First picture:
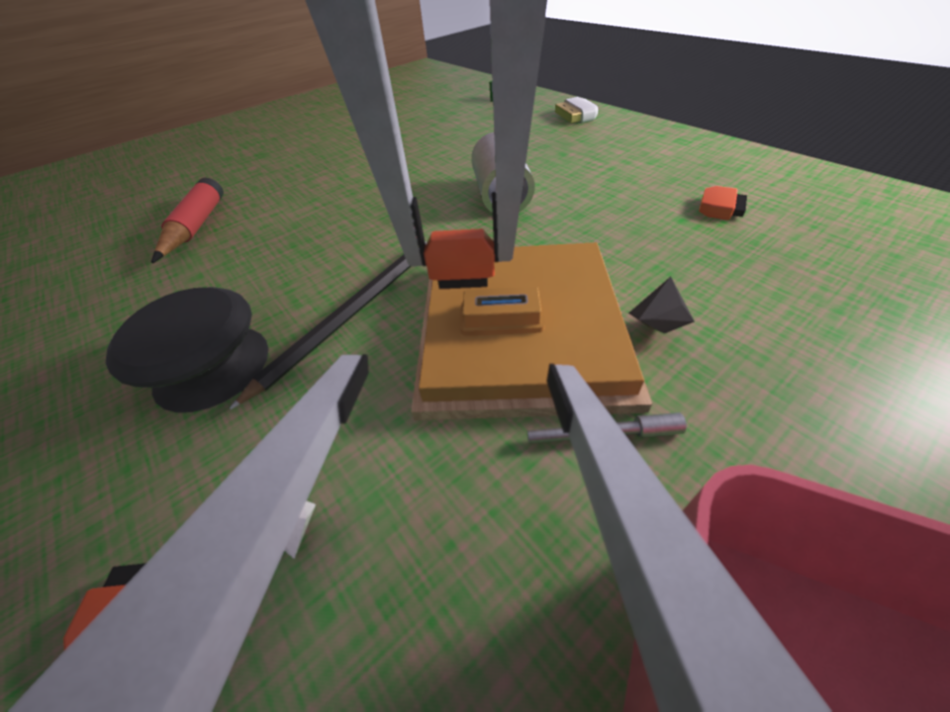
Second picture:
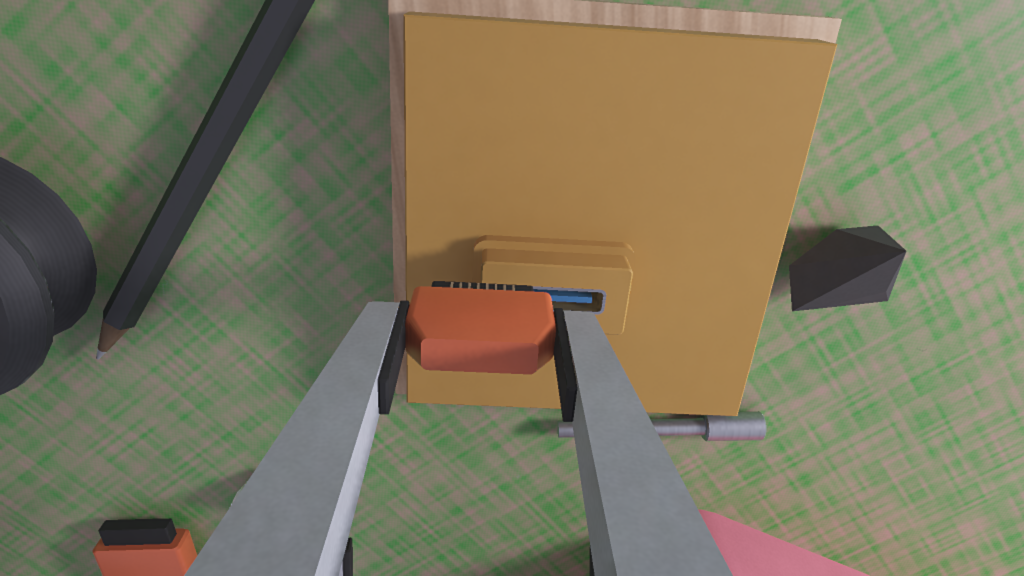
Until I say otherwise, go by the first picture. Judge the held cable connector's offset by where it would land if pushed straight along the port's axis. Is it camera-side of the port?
No.
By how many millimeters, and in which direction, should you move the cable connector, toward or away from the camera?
5 mm toward the camera
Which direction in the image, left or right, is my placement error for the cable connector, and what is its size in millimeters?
Left, 16 mm
